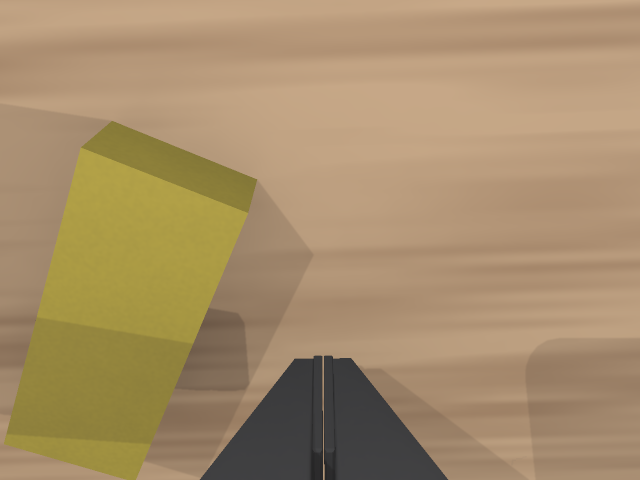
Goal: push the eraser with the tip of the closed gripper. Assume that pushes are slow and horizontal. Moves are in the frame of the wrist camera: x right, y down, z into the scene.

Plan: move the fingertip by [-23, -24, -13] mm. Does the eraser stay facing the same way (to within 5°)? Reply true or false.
false
